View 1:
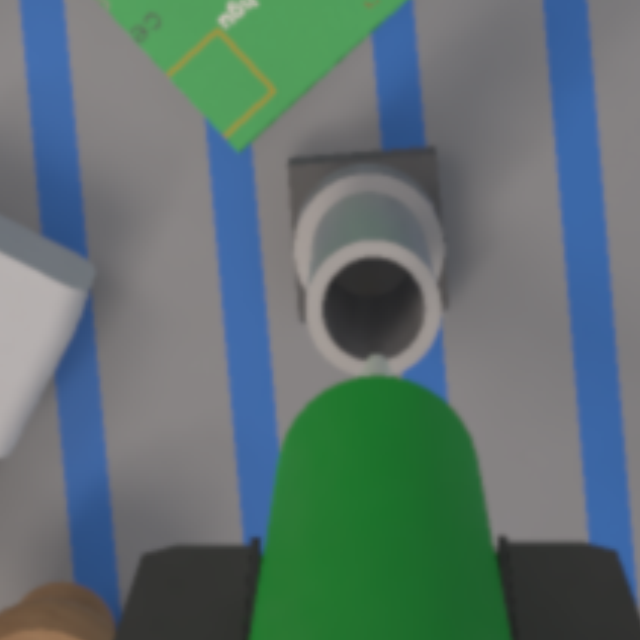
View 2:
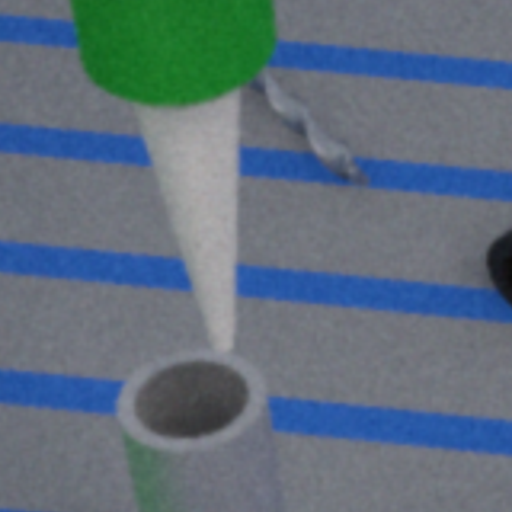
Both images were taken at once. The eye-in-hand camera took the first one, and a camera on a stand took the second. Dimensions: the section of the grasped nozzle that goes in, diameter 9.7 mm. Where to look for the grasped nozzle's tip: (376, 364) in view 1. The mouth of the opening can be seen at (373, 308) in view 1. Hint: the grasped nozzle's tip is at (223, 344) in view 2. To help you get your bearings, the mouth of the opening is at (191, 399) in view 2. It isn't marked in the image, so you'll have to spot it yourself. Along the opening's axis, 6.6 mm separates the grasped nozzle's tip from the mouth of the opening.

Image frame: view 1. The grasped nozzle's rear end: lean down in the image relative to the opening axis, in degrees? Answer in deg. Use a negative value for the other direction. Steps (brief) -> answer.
Tip at (376, 364)
50 mm back along its center line: (379, 564)
If it were straight, that would be at (389, 542)
The difference has a component of 22.2 px down in the image
At about 15.14 px/mm, that's 22.2 / 15.14 = 1.5 mm
Its rear end leans asin(1.5 / 50) = 2° that way, so its tip points up in the image
So: 2
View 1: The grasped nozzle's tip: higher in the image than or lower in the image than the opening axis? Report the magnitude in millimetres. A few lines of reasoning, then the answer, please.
Tip at (376, 364), opening at (373, 308)
Gap along the axis ≈ 6.6 mm
Pushed straight in, it lands at (375, 348)
Its miss has a component of 39.2 px down in the image
Scale that way ≈ 10.38 px/mm
Offset = 39.2 / 10.38 = 3.8 mm
So: 3.8 mm lower
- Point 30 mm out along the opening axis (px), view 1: (379, 386)
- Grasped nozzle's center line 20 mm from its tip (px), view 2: (196, 164)
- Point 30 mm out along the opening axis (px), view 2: (139, 127)
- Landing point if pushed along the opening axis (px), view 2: (233, 401)
